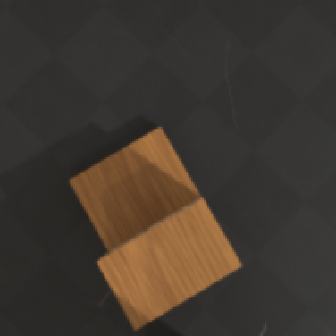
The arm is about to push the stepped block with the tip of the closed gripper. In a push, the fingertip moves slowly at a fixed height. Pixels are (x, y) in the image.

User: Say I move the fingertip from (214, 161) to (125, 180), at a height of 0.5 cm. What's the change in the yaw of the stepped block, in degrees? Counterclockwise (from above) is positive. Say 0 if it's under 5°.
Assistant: 44
